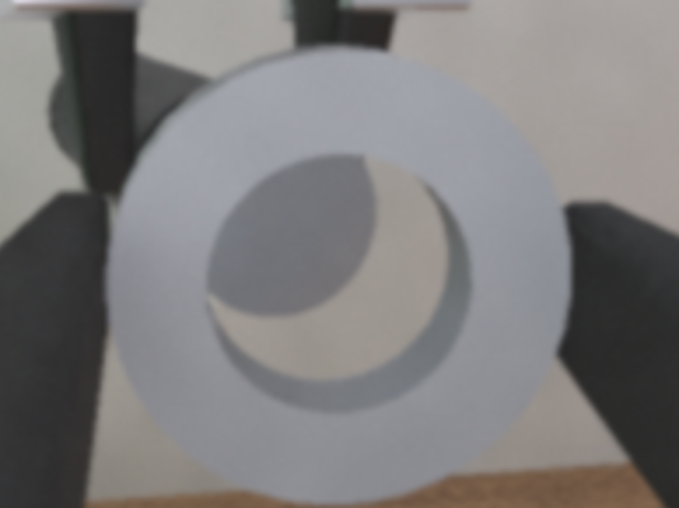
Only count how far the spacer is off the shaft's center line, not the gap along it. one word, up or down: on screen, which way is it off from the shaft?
down
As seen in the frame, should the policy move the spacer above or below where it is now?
Above
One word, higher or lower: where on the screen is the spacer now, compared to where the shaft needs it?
lower
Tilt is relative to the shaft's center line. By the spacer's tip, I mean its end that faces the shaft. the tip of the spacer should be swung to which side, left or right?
left
